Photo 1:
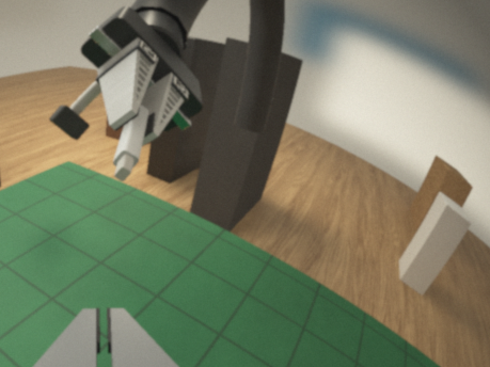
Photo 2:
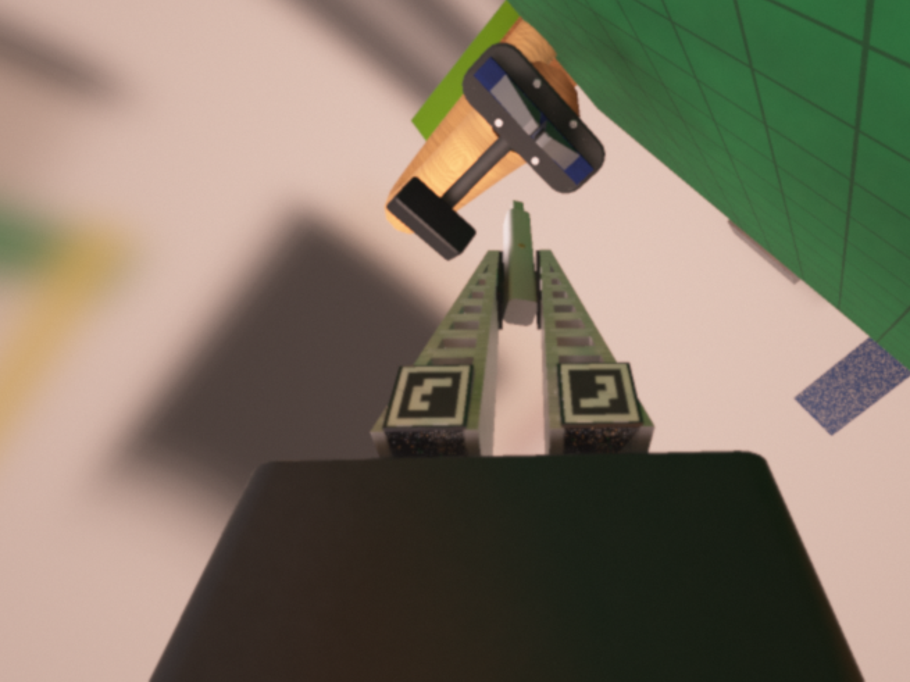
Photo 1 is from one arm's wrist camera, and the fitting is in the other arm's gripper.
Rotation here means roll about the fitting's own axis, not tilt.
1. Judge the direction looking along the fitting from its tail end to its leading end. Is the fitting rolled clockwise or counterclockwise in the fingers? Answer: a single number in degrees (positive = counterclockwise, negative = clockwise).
-15
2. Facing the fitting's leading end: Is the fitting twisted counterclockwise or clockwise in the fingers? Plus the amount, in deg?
counterclockwise, 15°
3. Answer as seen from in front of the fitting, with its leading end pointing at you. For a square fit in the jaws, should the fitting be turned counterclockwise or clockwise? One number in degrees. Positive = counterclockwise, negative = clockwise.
-15
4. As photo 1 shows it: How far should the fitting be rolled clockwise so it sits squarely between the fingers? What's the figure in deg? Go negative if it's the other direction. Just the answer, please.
+15
